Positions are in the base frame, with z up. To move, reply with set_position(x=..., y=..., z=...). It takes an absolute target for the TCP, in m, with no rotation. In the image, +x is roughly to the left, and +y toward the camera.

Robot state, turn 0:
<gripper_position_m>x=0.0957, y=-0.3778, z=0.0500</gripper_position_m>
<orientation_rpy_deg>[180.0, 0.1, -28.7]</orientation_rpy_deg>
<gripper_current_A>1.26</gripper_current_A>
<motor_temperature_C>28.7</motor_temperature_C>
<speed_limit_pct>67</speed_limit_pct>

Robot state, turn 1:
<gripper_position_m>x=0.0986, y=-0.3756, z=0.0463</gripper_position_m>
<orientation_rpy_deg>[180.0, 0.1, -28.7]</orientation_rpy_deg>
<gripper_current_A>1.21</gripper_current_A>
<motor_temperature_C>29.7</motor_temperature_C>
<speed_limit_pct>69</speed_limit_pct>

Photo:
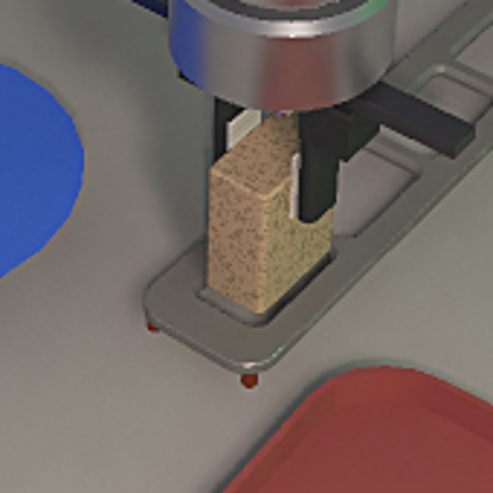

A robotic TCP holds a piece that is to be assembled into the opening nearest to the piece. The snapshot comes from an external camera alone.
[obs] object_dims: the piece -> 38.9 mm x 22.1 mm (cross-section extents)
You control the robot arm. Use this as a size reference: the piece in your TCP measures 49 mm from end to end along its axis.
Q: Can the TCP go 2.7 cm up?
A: set_position(x=0.0986, y=-0.3756, z=0.0733)
